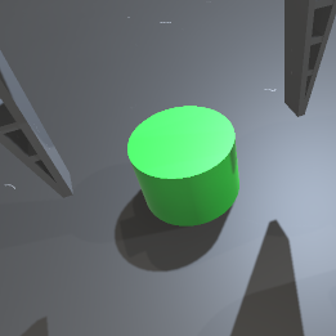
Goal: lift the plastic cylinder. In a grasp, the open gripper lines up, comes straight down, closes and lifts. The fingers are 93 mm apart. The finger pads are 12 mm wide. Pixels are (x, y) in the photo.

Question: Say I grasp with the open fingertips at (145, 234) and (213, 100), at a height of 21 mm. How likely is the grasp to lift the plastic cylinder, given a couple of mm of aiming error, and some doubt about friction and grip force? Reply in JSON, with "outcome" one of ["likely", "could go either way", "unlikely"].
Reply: {"outcome": "likely"}
